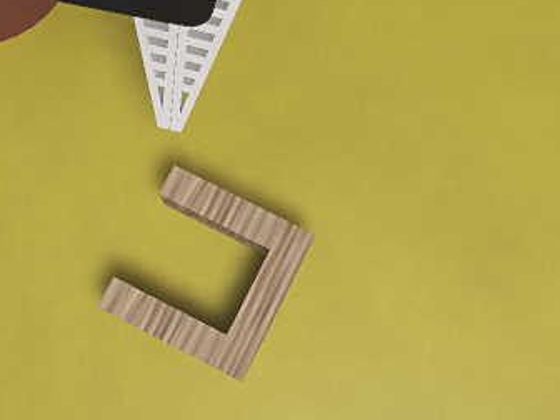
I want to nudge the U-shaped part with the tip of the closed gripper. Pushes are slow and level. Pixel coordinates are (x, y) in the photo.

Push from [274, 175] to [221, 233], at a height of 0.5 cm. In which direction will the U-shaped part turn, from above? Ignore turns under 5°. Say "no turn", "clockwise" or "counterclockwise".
counterclockwise
